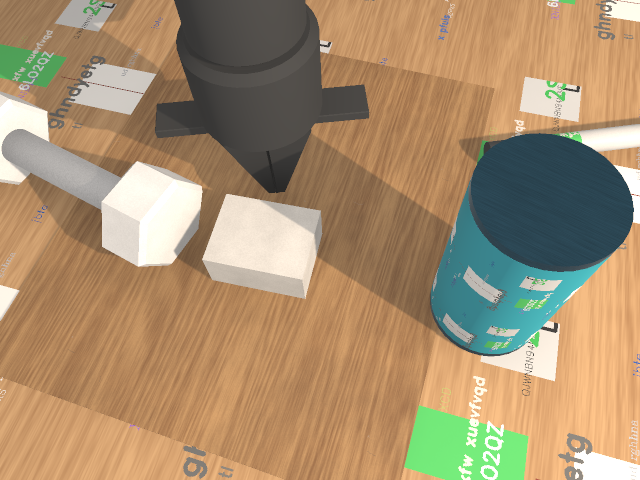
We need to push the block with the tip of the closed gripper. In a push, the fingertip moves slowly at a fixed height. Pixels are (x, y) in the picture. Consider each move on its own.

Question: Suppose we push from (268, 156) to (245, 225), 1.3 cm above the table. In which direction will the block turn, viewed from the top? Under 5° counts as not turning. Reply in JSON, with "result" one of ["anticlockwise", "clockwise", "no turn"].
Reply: {"result": "anticlockwise"}

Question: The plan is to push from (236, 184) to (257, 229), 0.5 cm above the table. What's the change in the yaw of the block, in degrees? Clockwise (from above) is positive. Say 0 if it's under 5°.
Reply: -18

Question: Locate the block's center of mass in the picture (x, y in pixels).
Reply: (265, 245)

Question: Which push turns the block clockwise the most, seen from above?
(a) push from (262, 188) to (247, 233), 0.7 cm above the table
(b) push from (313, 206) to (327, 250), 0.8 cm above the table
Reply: (b)
